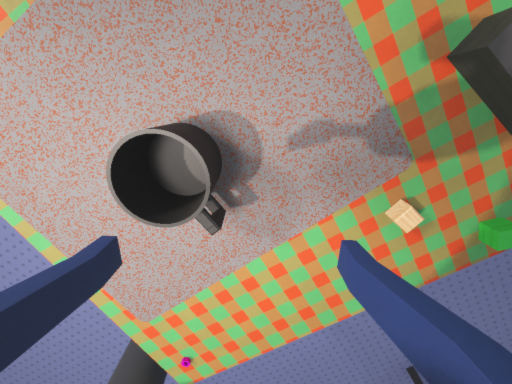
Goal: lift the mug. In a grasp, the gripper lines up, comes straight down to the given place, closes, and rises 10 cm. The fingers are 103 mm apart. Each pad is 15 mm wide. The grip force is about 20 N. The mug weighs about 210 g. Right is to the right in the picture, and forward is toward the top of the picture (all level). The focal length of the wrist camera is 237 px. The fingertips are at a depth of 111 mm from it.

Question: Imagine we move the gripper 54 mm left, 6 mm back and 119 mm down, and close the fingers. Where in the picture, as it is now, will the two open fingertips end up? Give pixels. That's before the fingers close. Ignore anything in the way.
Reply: [131, 184] and [239, 187]

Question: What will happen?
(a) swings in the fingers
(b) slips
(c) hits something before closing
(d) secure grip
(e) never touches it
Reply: c

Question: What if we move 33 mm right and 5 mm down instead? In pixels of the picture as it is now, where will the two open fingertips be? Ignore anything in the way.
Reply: [192, 244] and [402, 248]

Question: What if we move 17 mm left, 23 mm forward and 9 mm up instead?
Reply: [51, 213] and [310, 218]

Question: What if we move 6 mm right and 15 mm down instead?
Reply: [146, 234] and [340, 237]

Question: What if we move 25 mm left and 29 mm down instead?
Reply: [103, 222] and [279, 225]

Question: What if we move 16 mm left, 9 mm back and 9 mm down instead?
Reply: [101, 254] and [299, 258]

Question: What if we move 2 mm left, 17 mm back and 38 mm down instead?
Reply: [153, 239] and [312, 242]

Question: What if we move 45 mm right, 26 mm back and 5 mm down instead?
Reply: [221, 287] and [415, 290]

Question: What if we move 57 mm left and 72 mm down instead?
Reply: [95, 196] and [232, 199]
